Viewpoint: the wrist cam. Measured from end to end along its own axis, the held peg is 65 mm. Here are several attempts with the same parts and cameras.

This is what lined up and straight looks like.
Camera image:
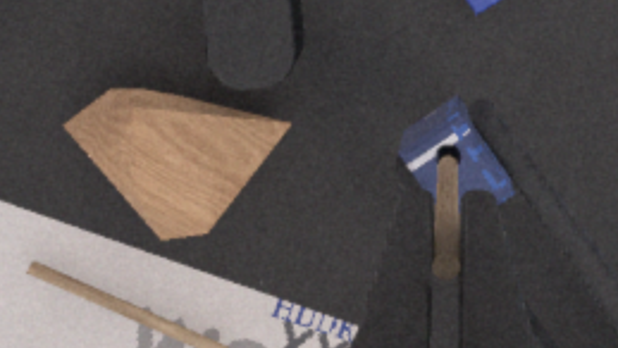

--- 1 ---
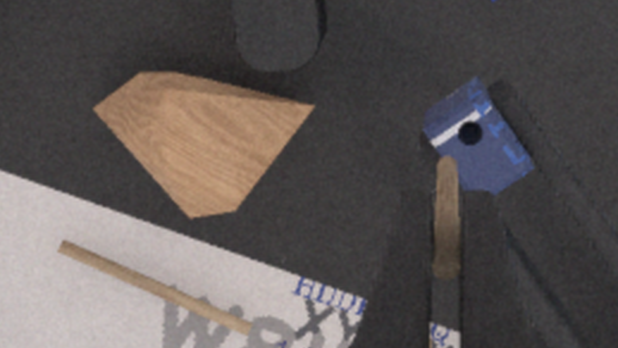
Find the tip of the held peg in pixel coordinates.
[447, 165]
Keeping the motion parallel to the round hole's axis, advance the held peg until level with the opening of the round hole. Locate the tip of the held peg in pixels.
[448, 146]
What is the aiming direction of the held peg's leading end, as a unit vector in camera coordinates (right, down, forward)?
[0.01, -0.03, 1.00]

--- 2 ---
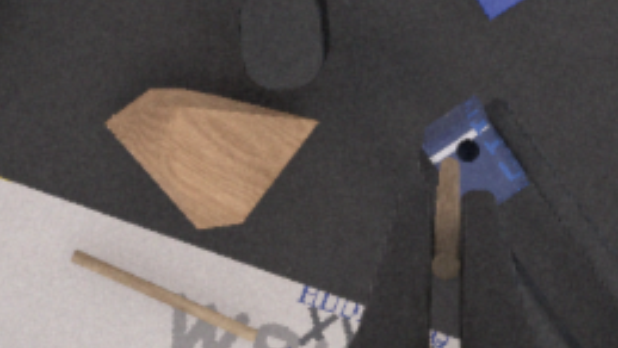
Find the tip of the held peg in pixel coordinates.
[449, 166]
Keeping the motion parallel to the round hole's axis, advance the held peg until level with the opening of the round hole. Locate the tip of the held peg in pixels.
[450, 138]
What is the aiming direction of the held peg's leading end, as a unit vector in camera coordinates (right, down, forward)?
[0.01, -0.02, 1.00]

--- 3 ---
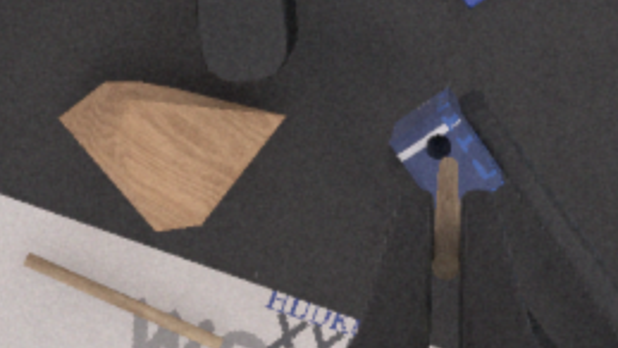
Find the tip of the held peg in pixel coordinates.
[448, 166]
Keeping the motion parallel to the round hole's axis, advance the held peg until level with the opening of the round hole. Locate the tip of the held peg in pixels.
[448, 155]
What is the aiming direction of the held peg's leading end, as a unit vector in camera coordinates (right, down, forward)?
[0.01, -0.02, 1.00]

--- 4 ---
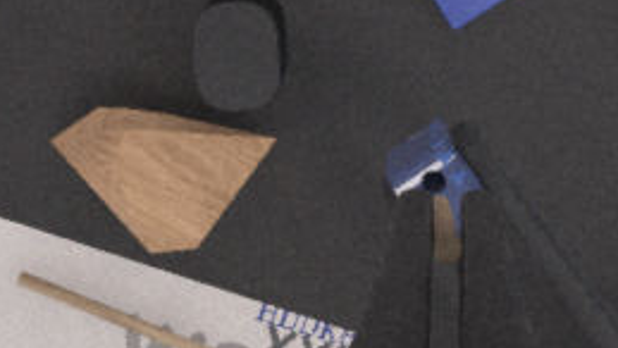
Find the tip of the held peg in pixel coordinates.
[439, 205]
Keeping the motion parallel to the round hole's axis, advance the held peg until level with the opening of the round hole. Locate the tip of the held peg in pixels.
[437, 179]
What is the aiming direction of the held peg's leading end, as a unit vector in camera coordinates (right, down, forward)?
[-0.02, 0.14, 0.99]

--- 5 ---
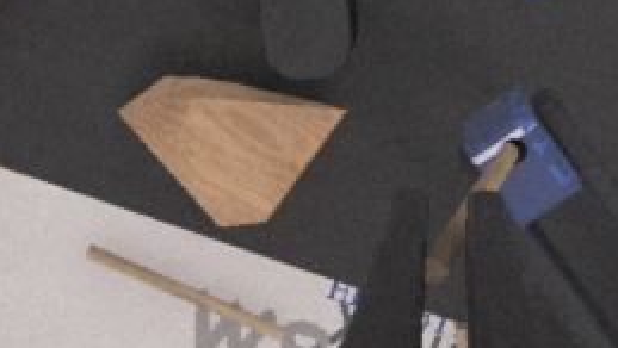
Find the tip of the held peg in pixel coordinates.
[508, 152]
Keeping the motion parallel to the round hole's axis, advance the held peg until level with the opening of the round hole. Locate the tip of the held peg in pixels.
[507, 144]
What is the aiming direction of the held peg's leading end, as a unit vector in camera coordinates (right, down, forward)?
[0.24, -0.09, 0.97]

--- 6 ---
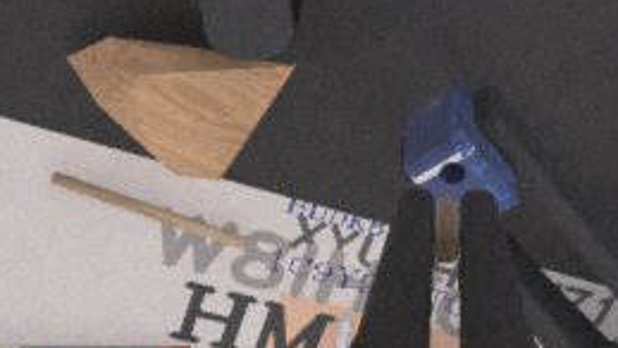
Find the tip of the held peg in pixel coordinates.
[447, 205]
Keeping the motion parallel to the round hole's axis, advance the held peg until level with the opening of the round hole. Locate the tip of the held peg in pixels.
[447, 177]
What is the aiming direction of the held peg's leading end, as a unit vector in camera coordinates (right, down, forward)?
[0.00, 0.14, 0.99]

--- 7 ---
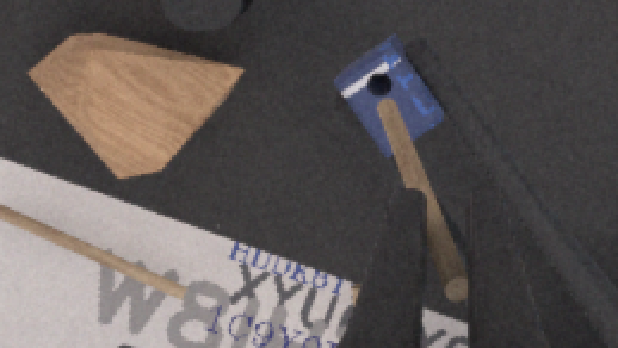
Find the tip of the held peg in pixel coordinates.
[387, 107]
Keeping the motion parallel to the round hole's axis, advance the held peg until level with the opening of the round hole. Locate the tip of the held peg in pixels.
[394, 89]
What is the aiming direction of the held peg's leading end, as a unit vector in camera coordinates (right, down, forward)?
[-0.22, -0.29, 0.93]
